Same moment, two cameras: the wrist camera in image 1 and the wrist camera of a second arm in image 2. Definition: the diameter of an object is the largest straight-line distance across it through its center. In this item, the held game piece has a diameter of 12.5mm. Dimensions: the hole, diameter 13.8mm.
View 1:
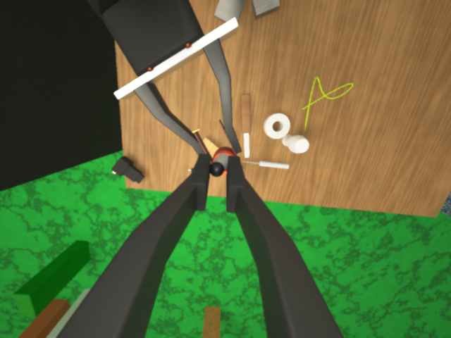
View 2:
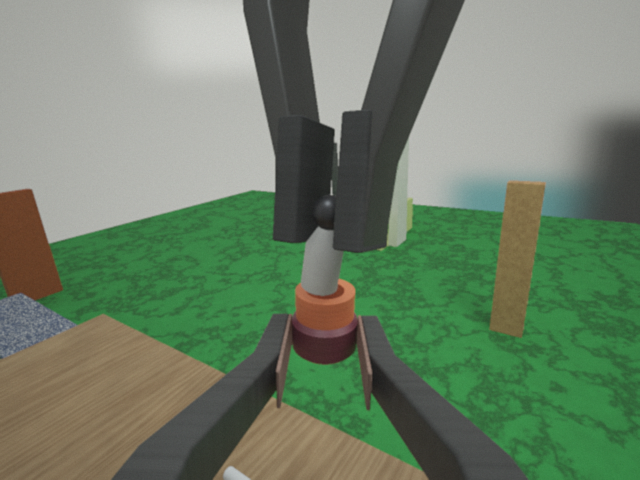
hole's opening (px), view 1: (224,164)
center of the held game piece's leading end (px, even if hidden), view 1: (223,159)
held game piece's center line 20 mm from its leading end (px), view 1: (218,166)
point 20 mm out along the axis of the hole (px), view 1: (222,171)
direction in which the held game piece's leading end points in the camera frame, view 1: [0.19, -0.31, 0.93]
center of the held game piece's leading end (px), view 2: (318,286)
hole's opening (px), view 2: (325,289)
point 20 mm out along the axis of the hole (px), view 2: (326,236)
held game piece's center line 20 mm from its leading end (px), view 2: (327,232)
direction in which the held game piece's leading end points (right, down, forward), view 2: [-0.13, 0.91, 0.39]
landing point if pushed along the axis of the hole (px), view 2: (318,295)
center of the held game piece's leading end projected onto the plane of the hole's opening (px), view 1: (224,158)

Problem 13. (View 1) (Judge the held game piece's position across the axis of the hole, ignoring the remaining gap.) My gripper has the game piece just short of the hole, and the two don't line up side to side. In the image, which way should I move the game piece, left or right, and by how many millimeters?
Right, 1.1 mm

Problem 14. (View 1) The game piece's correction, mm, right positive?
1.1 mm

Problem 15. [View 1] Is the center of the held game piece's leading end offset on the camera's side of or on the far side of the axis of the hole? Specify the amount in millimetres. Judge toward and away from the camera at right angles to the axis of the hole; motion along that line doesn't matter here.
4.9 mm to the camera's side

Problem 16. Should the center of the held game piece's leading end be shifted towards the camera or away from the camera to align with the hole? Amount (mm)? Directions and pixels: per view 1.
4.9 mm away

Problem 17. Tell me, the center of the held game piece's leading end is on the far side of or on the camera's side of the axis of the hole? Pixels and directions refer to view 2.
camera's side

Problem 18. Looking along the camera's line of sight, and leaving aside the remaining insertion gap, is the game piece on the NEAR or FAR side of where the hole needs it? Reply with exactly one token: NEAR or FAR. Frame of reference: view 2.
NEAR
